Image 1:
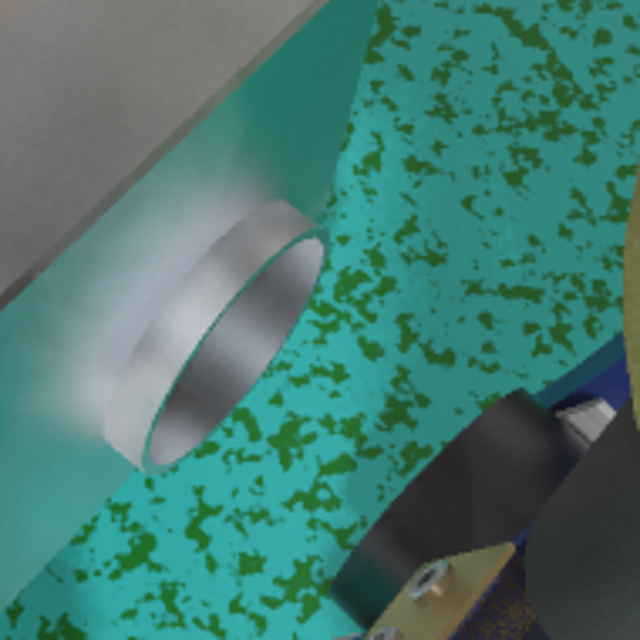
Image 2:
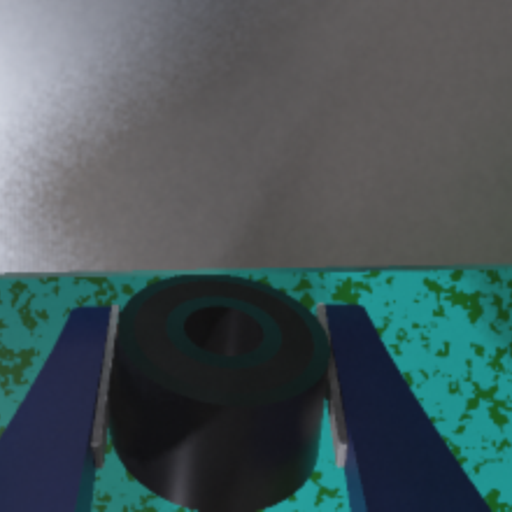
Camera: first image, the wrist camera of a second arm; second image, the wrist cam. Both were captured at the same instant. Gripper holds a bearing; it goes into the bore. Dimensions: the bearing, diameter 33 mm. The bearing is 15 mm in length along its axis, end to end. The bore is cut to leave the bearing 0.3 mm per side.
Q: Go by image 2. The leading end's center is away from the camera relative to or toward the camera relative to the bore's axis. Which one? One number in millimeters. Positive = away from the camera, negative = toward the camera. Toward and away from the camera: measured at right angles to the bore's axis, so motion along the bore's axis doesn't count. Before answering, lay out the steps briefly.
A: Image 2: leading end at (223, 329), bore at (217, 157)
Image 1: leading end at (428, 493), bore at (238, 352)
Let g be the gap along the axis, d the offset away from image 2's camera, and s the offset to the right in image 2
s ≈ 0.7 mm
In image 2 it looks 25.6 mm out along the axis: 0.95 g - 0.31 d = 25.6
In image 1 it looks 26.7 mm out along the axis: 0.97 g + 0.21 d + 0.1 s = 26.7
Solving: g = 27.3 mm, d = 0.9 mm
So: 0.9
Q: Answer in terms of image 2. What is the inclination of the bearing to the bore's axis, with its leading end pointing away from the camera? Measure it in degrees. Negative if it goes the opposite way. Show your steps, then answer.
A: Leading end at (223, 329)
10 mm back along its center line: (217, 390)
If it were straight, that would be at (224, 392)
The difference has a component of 1.4 px away from the camera
At about 4.25 px/mm, that's 1.4 / 4.25 = 0.3 mm
Its tail end leans asin(0.3 / 10) = 2° that way, so its leading end points toward the camera
So: -2
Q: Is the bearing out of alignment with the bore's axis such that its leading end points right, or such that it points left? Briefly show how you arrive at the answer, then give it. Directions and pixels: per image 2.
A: Leading end at (223, 329)
10 mm back along its center line: (217, 390)
If it were straight, that would be at (224, 392)
The difference has a component of 7.2 px left
At about 6.39 px/mm, that's 7.2 / 6.39 = 1.1 mm
Its tail end leans asin(1.1 / 10) = 6° that way, so its leading end points right
So: Right
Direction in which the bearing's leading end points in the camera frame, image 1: [-0.66, -0.61, 0.44]
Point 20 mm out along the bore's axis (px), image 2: (218, 286)
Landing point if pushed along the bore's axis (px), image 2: (221, 155)
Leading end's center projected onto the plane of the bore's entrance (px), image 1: (241, 352)
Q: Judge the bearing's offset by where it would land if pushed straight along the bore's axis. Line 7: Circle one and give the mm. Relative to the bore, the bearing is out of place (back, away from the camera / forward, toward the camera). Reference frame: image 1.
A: Back, away from the camera, 1.1 mm
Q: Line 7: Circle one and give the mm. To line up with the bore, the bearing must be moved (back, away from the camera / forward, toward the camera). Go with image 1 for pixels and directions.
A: Forward, toward the camera, 1.1 mm
